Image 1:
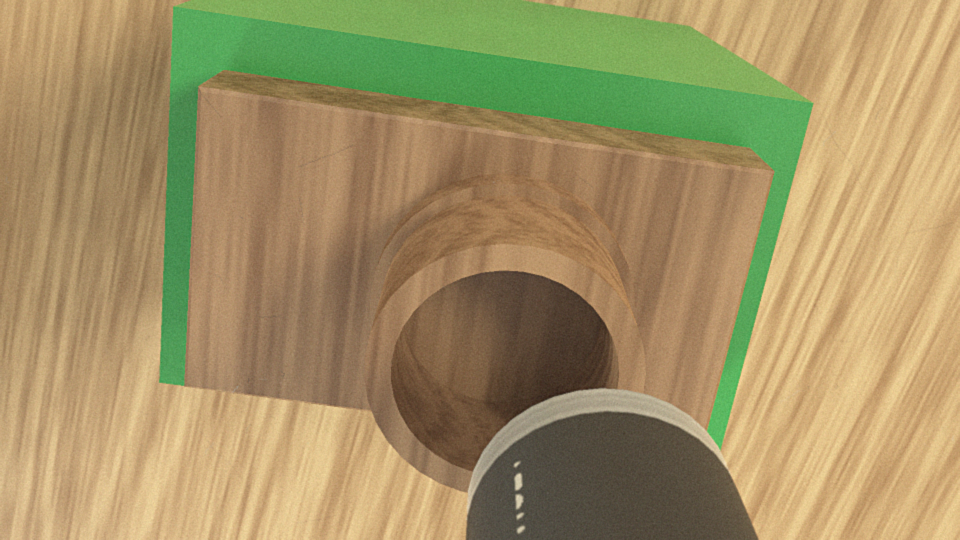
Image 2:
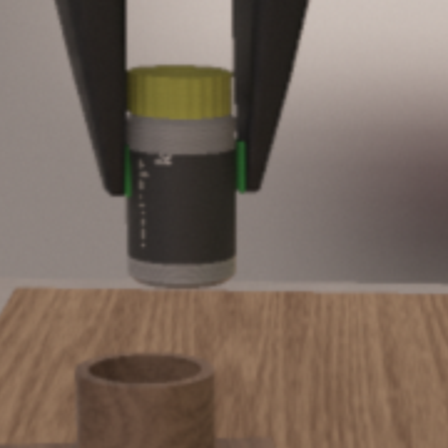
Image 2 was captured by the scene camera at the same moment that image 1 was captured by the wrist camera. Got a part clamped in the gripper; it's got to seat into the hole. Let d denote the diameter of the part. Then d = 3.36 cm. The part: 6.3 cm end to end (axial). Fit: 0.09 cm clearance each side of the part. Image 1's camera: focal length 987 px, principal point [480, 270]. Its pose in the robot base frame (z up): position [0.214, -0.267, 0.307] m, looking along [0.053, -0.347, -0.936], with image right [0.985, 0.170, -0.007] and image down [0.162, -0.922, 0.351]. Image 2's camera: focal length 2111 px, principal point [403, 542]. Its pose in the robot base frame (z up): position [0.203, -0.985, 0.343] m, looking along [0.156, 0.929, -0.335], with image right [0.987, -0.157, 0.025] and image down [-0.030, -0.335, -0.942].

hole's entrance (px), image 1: [504, 377]
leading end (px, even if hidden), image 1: [597, 497]
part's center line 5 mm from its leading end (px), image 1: [601, 520]
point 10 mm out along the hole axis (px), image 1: [505, 408]
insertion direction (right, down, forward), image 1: [0.01, -0.35, 0.94]
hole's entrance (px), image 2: [145, 368]
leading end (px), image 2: [181, 278]
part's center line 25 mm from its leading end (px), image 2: [181, 198]
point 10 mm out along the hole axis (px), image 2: [144, 338]
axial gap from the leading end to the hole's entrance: 29 mm
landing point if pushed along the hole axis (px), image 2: [182, 368]
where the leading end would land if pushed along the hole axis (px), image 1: [578, 392]
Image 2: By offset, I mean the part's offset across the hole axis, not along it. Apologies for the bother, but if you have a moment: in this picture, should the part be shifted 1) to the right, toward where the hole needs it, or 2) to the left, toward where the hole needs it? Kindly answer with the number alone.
2
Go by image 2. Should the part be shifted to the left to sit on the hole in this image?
Yes
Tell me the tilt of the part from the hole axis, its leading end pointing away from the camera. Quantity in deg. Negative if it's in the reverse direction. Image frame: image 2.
0
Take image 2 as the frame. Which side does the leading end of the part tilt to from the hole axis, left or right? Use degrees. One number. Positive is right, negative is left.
0
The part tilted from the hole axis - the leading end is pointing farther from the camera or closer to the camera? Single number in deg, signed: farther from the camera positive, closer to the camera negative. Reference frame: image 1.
0
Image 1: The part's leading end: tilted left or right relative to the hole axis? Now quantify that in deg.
0 degrees
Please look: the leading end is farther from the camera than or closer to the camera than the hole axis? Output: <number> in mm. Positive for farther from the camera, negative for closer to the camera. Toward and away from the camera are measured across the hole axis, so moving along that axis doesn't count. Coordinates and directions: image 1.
4
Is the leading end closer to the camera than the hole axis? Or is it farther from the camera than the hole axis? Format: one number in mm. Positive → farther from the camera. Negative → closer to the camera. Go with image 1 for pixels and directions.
4
